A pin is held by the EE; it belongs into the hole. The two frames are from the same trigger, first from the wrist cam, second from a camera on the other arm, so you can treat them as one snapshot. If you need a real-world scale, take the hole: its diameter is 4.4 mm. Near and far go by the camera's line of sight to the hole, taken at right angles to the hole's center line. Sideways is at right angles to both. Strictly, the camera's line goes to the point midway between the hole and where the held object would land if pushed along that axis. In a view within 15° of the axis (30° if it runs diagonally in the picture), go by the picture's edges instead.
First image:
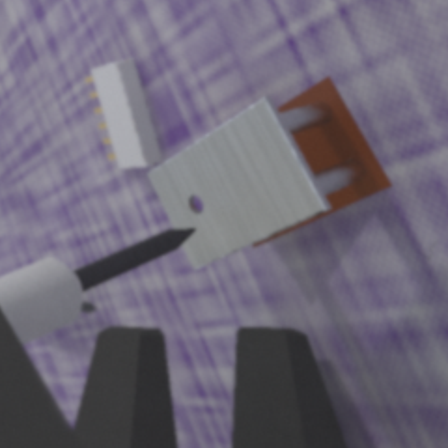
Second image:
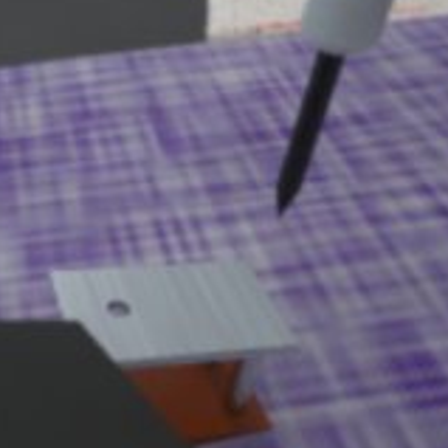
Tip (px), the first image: (194, 229)
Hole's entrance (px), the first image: (195, 204)
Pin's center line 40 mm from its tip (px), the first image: (23, 305)
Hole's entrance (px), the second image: (118, 308)
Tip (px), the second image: (278, 216)
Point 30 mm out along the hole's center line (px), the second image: (147, 167)
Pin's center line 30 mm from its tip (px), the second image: (333, 48)
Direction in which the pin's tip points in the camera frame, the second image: [-0.10, 0.78, 0.62]
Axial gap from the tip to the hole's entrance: 24 mm
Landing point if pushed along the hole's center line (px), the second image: (242, 325)
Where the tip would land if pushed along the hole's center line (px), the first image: (277, 197)

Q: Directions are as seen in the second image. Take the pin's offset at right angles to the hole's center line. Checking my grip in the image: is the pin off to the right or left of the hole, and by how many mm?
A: Right, 22 mm

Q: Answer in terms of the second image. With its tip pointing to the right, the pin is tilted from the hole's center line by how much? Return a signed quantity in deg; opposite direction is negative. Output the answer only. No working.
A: 0

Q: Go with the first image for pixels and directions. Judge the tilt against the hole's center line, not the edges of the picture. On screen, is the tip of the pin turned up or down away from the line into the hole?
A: up
